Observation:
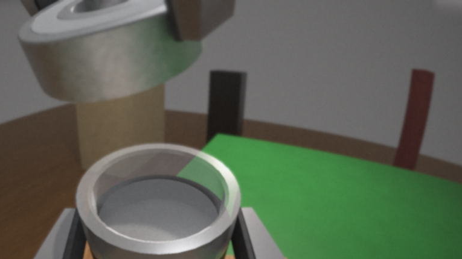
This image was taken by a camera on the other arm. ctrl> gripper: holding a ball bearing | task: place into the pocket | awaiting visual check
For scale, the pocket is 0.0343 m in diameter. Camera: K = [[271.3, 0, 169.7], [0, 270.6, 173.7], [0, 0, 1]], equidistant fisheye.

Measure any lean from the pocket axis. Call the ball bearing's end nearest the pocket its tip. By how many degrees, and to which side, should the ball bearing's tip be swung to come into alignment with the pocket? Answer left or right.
9.7 degrees, left
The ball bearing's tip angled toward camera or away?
away
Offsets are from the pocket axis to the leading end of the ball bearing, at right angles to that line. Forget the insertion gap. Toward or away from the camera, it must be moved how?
Toward the camera
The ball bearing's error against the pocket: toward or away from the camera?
Away
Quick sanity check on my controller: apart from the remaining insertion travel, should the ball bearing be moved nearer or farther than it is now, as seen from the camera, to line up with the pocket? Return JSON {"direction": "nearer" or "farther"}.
{"direction": "nearer"}
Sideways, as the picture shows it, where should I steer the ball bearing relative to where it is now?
Further right
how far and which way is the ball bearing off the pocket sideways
8 mm left
